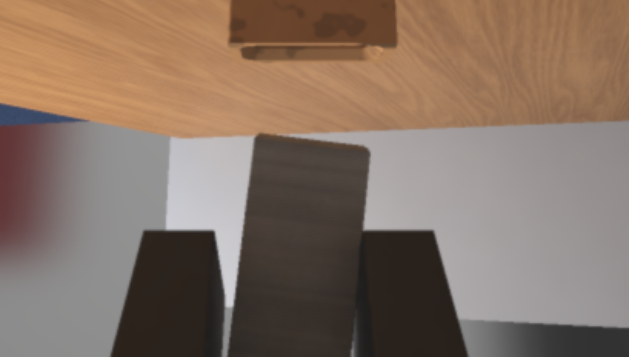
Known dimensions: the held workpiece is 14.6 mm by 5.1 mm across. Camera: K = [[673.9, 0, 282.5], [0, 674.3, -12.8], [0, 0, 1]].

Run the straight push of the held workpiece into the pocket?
No. Tilt the held workpiece's back end 7° right and 9° to the near side, pivoting on its tip. Move the held workpiece 1 mm to the near side. Then guide it straight in.
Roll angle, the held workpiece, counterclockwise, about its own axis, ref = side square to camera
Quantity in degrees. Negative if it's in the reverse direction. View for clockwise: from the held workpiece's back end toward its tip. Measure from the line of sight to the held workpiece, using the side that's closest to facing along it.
-2
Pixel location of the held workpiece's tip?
(312, 140)
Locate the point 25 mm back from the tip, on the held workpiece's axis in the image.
(289, 348)
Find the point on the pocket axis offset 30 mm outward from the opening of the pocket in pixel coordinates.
(314, 303)
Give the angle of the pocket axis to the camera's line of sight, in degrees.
77°
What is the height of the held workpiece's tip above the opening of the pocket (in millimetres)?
11 mm
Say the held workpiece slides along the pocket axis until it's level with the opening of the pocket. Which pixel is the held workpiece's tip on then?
(310, 55)
